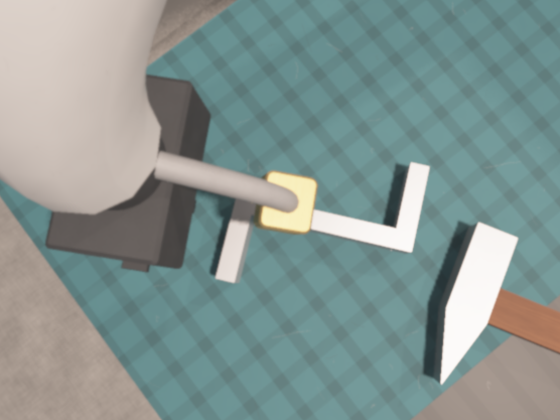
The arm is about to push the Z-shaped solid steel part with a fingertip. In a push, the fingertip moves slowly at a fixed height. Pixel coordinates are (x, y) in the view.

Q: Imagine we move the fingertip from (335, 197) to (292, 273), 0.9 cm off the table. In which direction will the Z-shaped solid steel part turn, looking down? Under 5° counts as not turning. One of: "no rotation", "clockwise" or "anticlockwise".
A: no rotation
